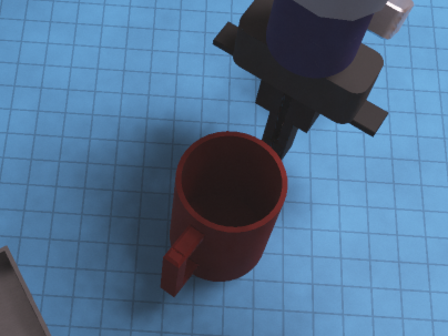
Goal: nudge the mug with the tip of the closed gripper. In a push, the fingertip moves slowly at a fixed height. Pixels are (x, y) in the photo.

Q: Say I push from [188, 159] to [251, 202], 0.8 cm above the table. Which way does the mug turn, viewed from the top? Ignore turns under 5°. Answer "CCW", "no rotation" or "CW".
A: CW
